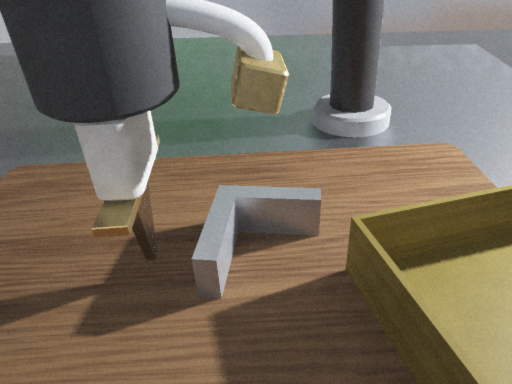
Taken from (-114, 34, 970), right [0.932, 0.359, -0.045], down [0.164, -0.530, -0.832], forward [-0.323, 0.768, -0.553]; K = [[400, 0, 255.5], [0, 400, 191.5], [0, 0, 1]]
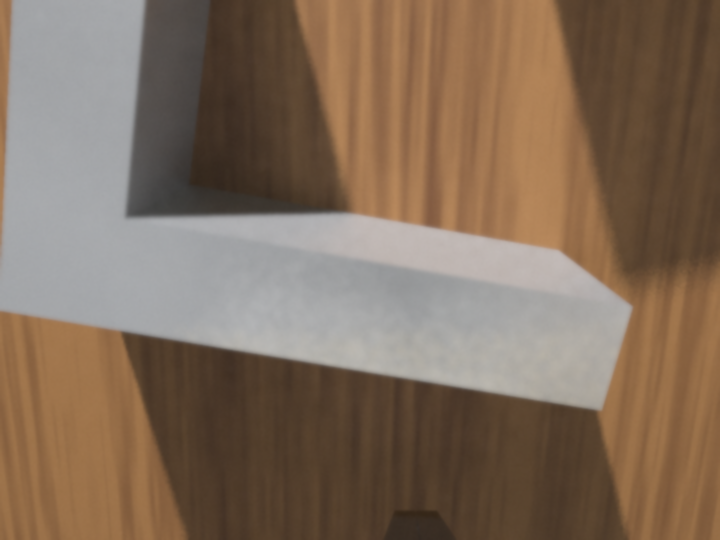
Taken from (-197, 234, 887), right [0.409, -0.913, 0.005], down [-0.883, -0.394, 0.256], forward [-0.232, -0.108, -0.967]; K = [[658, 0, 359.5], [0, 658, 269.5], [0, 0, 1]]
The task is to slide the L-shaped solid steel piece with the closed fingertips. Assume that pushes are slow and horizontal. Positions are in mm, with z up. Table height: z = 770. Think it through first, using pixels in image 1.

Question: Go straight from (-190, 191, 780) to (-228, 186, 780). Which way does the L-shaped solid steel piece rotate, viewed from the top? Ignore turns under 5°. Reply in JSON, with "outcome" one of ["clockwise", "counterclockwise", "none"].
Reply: Center of mass: (246, 224)
Path: (246, 292) to (189, 283)
Looking along the push, its line passes 57 mm left of the center of mass.
Pushing on the left turns it clockwise.
Answer: {"outcome": "clockwise"}
